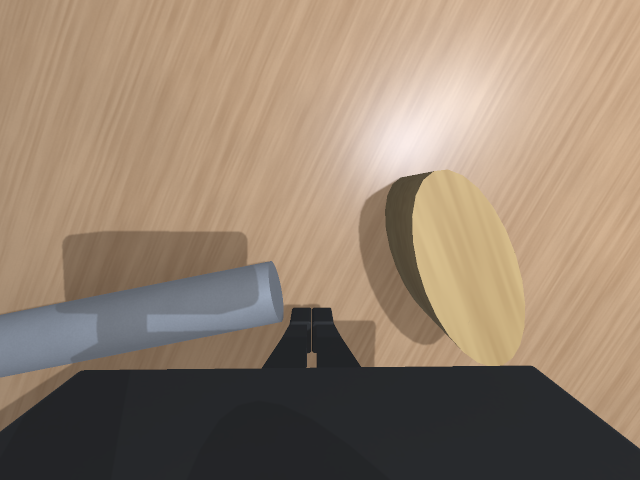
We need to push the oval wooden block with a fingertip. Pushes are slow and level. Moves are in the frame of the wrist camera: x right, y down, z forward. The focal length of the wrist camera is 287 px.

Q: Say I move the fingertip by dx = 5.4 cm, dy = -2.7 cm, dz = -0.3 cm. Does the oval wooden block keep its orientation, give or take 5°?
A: Yes

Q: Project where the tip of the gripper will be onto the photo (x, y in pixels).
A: (427, 264)

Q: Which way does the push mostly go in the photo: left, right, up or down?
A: right

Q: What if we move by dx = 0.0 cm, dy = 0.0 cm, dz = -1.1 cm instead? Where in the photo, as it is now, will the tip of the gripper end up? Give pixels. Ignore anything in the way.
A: (311, 328)

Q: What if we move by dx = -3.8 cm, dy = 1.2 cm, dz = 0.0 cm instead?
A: (232, 345)
